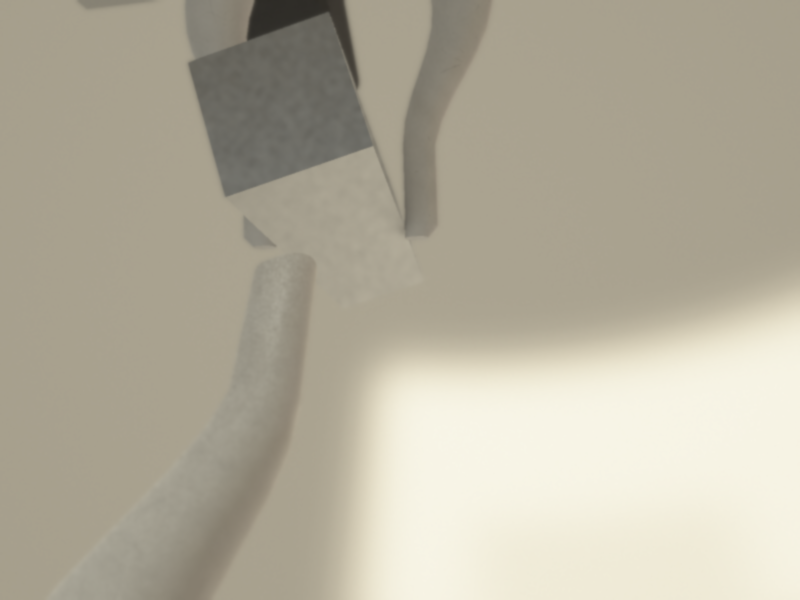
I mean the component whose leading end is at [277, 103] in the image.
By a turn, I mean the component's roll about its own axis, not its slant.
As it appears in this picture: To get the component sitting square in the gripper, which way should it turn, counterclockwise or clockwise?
Clockwise
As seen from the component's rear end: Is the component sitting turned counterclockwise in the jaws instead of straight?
No
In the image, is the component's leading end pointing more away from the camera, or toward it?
Toward
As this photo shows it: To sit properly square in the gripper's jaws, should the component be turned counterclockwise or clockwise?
Clockwise
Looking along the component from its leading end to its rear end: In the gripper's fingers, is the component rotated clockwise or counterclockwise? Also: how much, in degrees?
Counterclockwise, 17°
